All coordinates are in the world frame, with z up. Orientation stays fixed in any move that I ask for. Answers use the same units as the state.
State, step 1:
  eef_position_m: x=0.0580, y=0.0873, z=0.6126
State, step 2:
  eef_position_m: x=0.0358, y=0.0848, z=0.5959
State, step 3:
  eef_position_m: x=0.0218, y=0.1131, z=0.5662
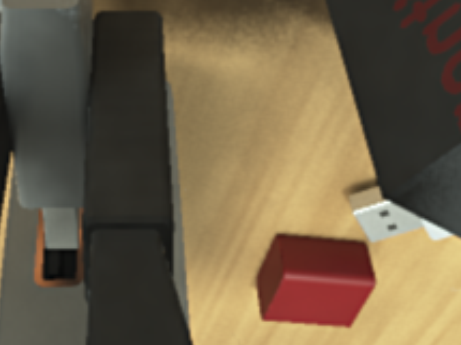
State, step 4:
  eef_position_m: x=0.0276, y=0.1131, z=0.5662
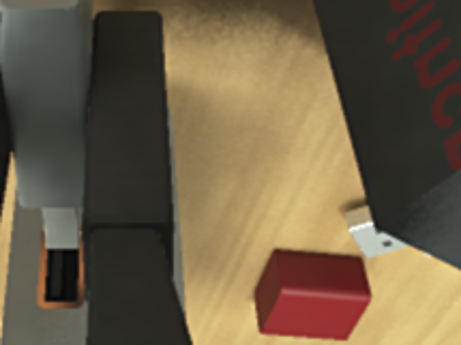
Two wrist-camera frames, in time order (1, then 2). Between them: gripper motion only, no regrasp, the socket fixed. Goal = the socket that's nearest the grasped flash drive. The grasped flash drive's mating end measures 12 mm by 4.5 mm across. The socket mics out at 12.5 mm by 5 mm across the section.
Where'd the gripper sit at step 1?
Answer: x=0.0580, y=0.0873, z=0.6126
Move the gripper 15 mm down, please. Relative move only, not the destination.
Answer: x=0.0000, y=0.0000, z=-0.0150
